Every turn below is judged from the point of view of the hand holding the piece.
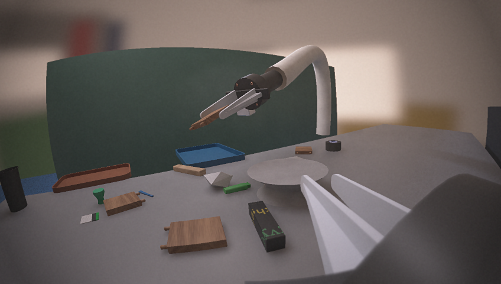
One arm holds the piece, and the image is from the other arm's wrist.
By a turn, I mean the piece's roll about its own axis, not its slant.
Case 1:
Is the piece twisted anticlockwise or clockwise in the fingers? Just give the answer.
Clockwise

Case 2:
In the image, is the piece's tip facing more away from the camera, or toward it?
Toward
